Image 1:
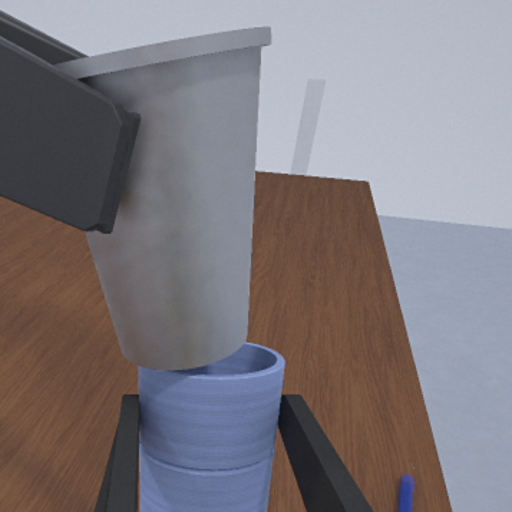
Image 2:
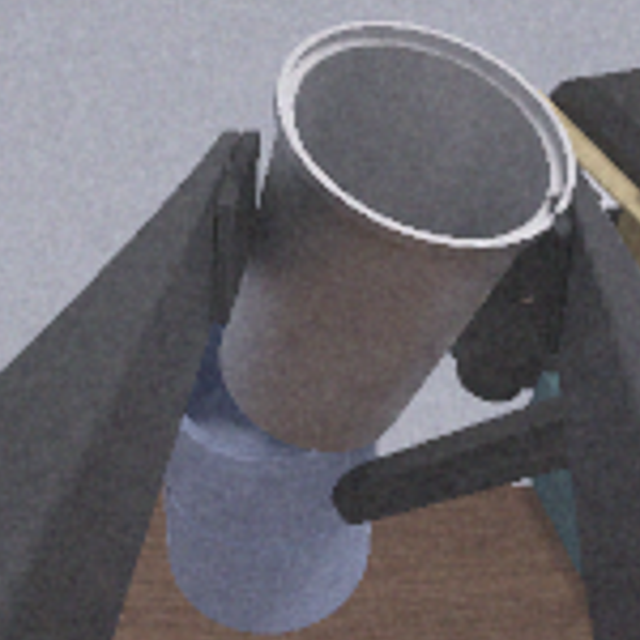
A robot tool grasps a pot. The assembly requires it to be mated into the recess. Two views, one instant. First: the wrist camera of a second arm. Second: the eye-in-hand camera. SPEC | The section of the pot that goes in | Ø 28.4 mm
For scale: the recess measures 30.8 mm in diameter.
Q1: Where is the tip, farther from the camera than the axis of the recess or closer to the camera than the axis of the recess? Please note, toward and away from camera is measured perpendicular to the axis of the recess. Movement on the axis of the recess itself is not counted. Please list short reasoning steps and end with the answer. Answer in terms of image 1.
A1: Image 1: tip at (183,338), recess at (210,355)
Image 2: tip at (314,368), recess at (271,366)
Let g be the gap along the axis, d the offset away from image 1's camera, and s the offset to the right in image 1
s ≈ -6.5 mm
In image 1 it looks 3.5 mm out along the axis: 0.97 g + 0.26 d + 0.01 s = 3.5
In image 2 it looks 6.3 mm across the axis (right is positive): -0.93 d - 0.36 s = 6.3
Solving: g = 4.8 mm, d = -4.3 mm
Answer: closer
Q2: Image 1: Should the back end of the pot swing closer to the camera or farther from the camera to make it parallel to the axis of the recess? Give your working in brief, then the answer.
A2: If it were straight, the pot would be seen about 77° from end-on
It's seen about 64° from end-on
Its back end leans 77 - 64 = 13° closer to the camera, so its tip points farther from the camera
Answer: farther
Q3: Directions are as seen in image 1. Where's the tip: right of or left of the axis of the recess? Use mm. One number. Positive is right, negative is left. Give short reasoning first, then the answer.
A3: Tip at (183,338), recess at (210,355)
Gap along the axis ≈ 4.9 mm
Pushed straight in, it lands at (182,359)
Its miss has a component of 28.0 px left
Scale that way ≈ 4.3 px/mm
Offset = 28.0 / 4.3 = 6.5 mm
Answer: -6.5
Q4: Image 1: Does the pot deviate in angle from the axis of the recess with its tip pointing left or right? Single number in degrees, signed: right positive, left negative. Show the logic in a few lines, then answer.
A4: Tip at (183,338)
50 mm back along its center line: (147,57)
If it were straight, that would be at (191,64)
The difference has a component of 39.4 px left
At about 5.81 px/mm, that's 39.4 / 5.81 = 6.8 mm
Its back end leans asin(6.8 / 50) = 8° that way, so its tip points right
Answer: 8
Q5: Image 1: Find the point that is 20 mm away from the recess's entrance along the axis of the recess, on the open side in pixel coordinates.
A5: (215,265)
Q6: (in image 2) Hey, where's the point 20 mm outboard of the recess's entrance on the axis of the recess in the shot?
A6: (272,274)
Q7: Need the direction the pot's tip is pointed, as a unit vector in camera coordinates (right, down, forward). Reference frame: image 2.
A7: [-0.31, 0.70, 0.64]
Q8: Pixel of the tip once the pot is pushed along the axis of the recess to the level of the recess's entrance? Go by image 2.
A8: (313,389)
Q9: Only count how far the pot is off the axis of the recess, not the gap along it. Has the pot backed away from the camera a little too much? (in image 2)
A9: No
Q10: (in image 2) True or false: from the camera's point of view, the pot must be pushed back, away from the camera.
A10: True
